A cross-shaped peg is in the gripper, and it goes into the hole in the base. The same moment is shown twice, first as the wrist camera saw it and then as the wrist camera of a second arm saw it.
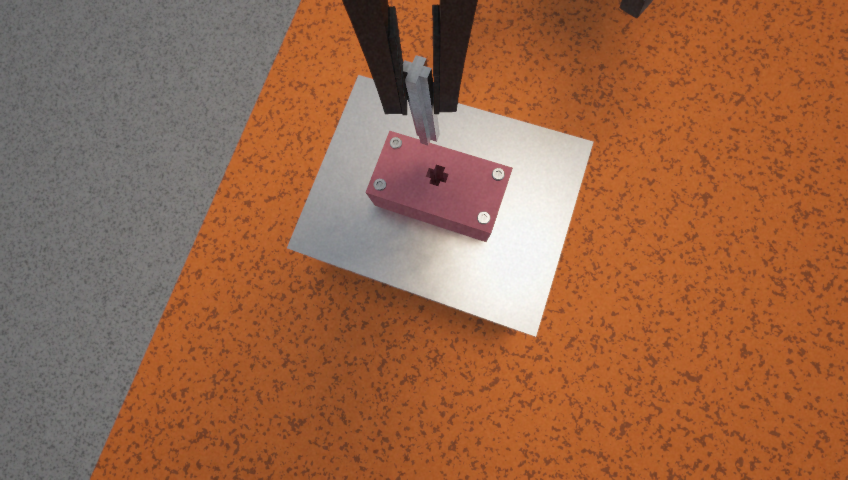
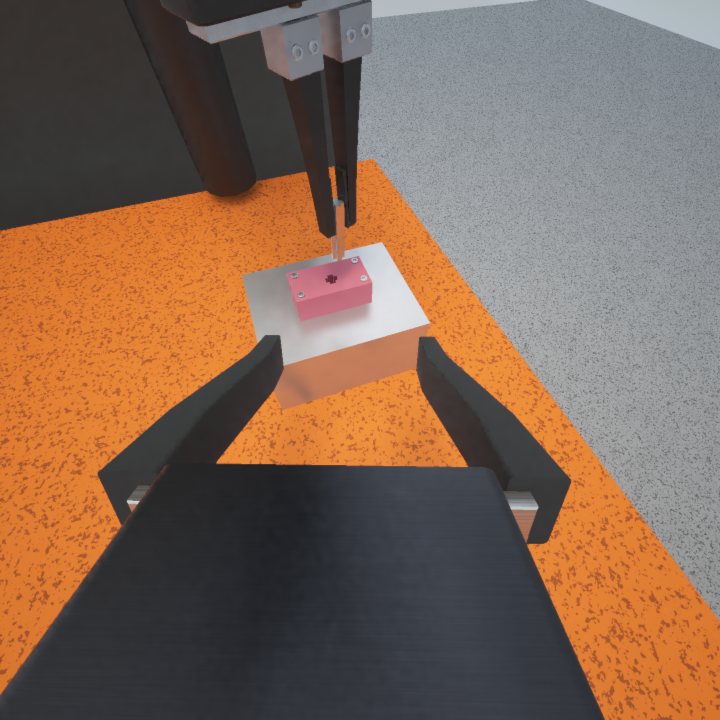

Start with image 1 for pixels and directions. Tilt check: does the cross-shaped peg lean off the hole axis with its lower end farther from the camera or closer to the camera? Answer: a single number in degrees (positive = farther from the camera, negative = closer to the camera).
-0.7

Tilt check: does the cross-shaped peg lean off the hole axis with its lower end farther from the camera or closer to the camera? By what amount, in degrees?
0.7° closer

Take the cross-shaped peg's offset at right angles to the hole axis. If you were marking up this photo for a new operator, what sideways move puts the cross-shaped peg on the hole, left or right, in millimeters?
Right, 2.0 mm

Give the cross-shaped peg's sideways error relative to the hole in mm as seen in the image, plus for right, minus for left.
-2.0 mm

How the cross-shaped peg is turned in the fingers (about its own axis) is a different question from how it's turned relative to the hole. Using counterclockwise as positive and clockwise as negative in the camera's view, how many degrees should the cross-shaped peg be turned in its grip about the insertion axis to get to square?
+22.4°

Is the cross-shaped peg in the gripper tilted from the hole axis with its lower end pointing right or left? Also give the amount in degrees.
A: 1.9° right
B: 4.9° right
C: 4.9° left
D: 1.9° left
A

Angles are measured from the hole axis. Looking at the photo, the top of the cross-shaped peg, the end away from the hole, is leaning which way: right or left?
left

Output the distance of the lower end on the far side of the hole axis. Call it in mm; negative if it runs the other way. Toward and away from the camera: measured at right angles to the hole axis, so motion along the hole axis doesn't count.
+7.7

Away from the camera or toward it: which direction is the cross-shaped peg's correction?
Toward the camera.
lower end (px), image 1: (428, 134)
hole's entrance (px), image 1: (437, 175)
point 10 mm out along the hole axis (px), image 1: (436, 167)
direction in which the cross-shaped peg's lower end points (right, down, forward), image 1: [0.10, 0.19, 0.98]
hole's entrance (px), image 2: (331, 279)
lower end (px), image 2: (338, 256)
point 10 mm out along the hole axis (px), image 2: (330, 269)
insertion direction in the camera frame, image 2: [0.00, 0.54, 0.84]
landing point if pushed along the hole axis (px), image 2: (340, 282)
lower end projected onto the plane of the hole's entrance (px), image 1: (431, 160)

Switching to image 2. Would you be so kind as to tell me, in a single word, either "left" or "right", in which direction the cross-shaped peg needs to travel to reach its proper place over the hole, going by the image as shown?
left
